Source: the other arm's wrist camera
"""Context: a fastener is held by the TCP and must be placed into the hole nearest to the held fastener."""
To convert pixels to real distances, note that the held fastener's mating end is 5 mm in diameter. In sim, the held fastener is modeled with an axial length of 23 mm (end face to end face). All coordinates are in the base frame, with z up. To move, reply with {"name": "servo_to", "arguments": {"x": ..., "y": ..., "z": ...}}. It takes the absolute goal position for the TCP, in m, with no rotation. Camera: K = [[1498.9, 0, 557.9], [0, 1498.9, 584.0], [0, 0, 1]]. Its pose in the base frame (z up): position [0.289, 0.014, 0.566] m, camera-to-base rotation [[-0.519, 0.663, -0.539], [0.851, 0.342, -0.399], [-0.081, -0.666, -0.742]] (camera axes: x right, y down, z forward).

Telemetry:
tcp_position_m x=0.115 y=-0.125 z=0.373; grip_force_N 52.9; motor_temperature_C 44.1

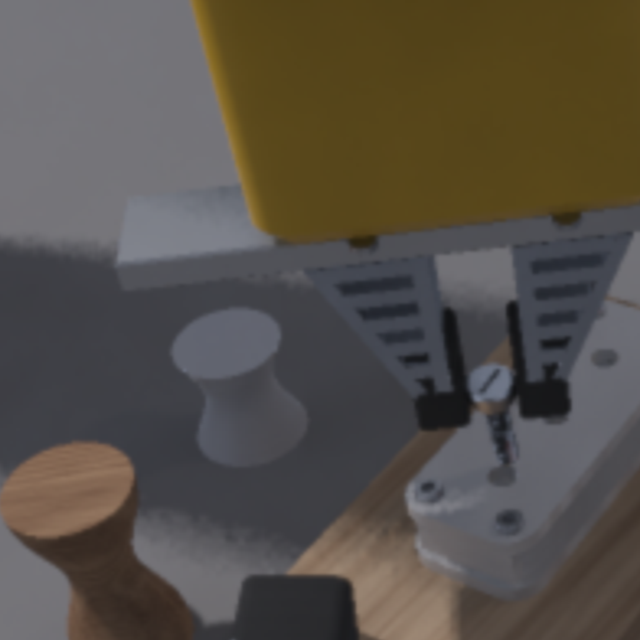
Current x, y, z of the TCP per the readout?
x=0.115 y=-0.125 z=0.373
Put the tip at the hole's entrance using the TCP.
{"name": "servo_to", "arguments": {"x": 0.117, "y": -0.125, "z": 0.370}}
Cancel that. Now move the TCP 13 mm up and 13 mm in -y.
{"name": "servo_to", "arguments": {"x": 0.115, "y": -0.138, "z": 0.386}}
